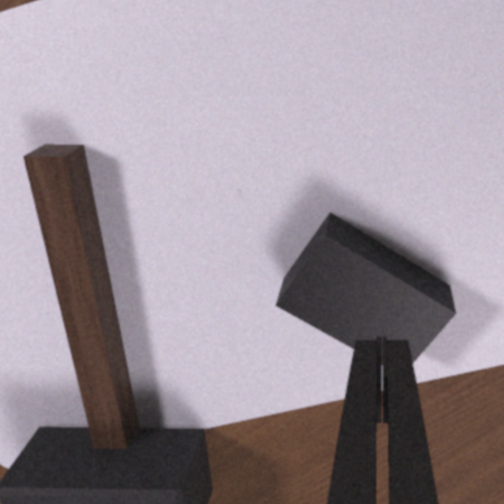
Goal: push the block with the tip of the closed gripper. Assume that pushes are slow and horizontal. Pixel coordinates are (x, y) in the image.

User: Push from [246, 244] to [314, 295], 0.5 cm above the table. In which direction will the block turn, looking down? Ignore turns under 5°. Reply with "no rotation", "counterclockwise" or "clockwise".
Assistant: counterclockwise
